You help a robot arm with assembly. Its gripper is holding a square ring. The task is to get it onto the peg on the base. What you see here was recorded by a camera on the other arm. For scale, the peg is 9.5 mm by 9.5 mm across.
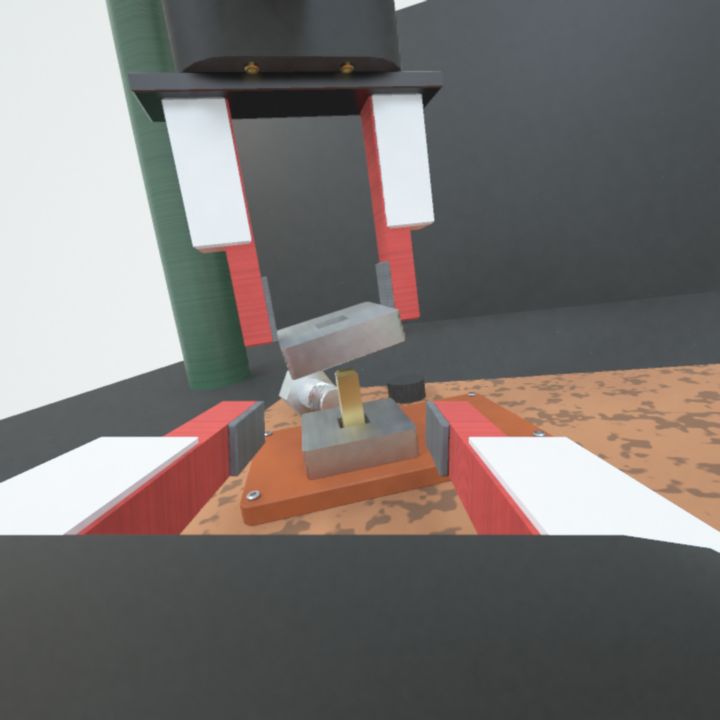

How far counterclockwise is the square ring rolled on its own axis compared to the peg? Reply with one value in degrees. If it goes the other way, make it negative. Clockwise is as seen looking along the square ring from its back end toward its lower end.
5.0
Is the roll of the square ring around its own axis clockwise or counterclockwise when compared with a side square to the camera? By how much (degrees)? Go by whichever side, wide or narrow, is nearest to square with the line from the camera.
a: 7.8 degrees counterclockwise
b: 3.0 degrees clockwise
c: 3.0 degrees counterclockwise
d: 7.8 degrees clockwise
a
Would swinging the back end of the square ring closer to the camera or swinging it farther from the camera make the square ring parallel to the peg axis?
farther
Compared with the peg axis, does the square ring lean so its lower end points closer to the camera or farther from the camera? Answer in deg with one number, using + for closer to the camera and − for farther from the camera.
-4.8
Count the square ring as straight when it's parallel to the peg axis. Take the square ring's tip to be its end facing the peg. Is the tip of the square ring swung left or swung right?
It's swung right.
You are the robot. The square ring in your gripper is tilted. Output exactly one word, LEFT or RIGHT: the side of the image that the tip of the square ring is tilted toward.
RIGHT
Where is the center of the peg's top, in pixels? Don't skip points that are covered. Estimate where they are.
[345, 369]
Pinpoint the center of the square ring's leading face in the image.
[339, 348]
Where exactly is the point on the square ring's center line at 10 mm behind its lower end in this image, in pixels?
[333, 327]
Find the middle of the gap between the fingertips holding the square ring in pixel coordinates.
[334, 330]
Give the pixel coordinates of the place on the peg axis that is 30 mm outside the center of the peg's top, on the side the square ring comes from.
[335, 304]
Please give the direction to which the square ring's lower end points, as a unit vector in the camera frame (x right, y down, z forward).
[0.27, 0.92, 0.27]
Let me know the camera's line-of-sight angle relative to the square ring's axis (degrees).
76.2
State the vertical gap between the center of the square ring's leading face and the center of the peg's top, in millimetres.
10.3
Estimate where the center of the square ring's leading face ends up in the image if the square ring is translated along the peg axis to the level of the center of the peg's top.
[343, 370]
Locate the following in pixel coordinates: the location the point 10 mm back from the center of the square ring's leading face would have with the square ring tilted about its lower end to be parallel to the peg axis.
[336, 326]
